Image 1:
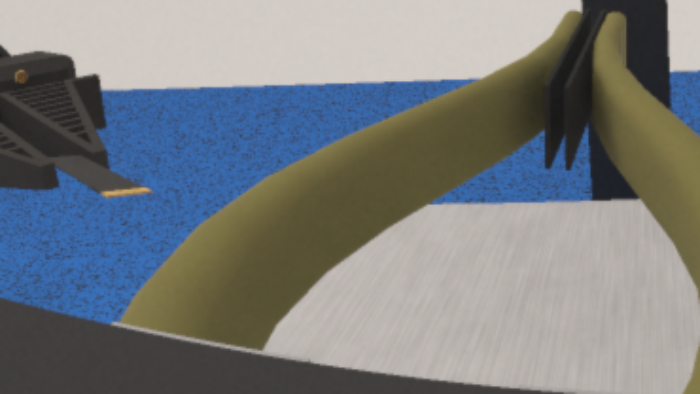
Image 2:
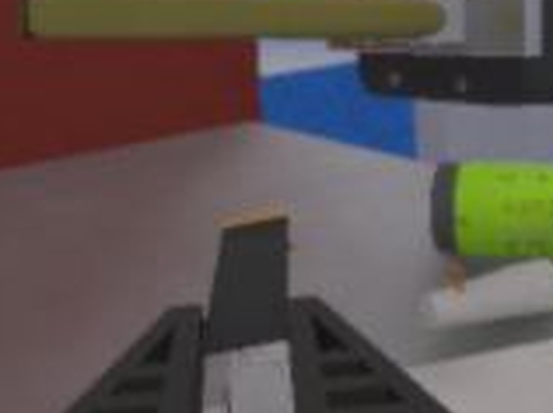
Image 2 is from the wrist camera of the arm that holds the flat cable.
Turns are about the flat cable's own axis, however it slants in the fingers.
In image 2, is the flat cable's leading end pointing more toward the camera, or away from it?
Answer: Away

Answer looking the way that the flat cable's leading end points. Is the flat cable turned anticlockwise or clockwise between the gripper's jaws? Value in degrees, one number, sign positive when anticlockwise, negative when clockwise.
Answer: 8
